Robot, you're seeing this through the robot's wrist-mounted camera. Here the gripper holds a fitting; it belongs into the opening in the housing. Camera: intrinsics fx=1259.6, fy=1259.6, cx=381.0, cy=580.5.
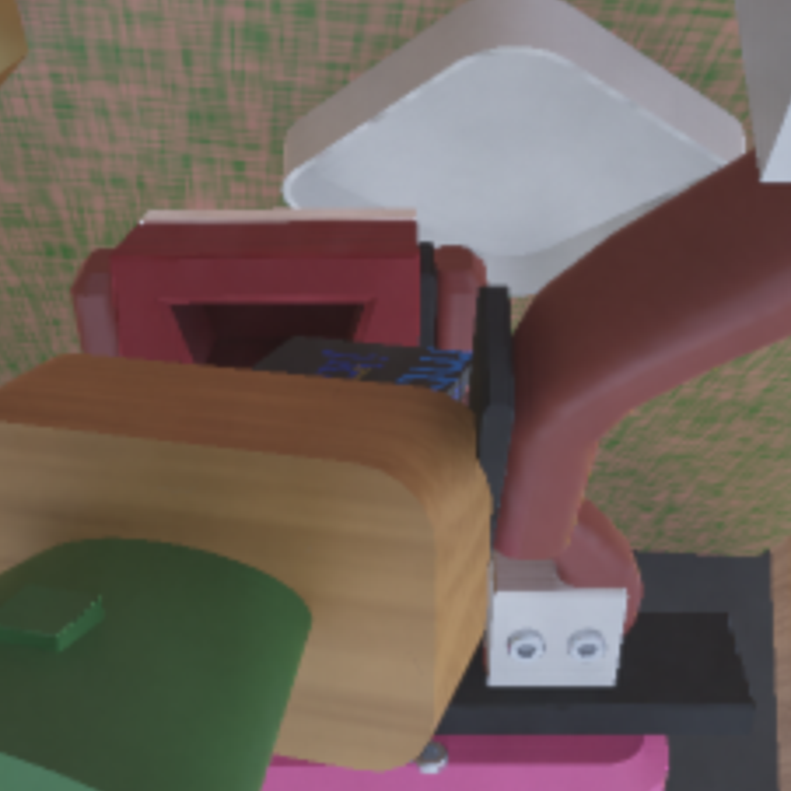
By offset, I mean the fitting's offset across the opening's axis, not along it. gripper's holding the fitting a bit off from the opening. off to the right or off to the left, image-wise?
to the right
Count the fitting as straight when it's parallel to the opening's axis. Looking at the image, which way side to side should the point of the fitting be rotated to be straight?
Left
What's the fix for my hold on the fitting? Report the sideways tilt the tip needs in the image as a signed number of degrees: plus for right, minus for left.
-16.9°
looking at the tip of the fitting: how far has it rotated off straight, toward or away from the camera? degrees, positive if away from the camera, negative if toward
-3.4°
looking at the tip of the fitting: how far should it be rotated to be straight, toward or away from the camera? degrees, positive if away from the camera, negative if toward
+3.4°
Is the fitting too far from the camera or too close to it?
Too close to the camera, by 3.1 mm.
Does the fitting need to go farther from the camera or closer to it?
Farther from the camera, by 3.1 mm.
